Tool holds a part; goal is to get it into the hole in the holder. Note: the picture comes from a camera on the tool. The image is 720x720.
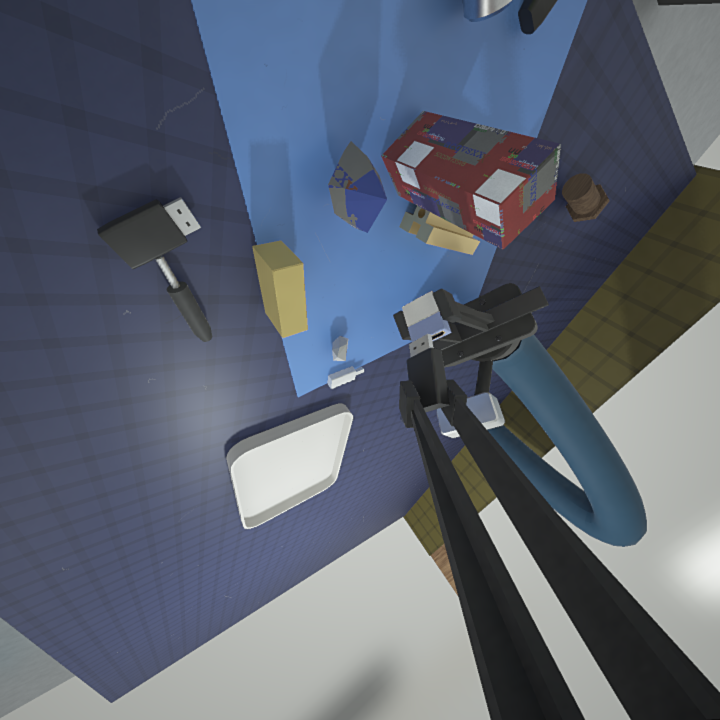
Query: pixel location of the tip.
(421, 339)

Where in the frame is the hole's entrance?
(431, 338)

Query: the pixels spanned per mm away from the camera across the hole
0.7

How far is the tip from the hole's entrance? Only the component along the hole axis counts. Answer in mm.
1.2 mm

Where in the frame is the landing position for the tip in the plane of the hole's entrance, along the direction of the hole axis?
(420, 337)

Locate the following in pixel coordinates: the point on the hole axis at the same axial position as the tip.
(432, 339)

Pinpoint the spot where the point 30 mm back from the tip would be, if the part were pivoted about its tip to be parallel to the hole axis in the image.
(437, 392)

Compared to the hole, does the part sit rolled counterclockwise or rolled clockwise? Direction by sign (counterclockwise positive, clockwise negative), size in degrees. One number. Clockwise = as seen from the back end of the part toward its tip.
20

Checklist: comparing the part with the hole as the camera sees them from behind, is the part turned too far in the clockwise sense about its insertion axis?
No

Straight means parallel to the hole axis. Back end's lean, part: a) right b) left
b

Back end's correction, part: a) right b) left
a
